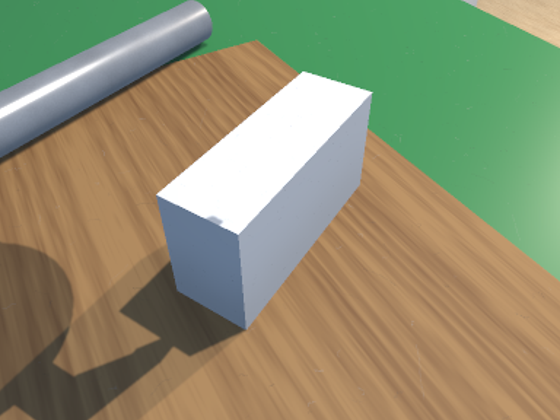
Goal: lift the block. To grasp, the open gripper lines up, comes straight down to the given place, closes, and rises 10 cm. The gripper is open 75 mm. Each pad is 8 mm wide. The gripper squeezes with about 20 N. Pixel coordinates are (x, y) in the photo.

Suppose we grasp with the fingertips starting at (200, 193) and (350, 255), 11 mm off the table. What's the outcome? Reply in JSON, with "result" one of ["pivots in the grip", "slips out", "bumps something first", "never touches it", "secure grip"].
{"result": "secure grip"}
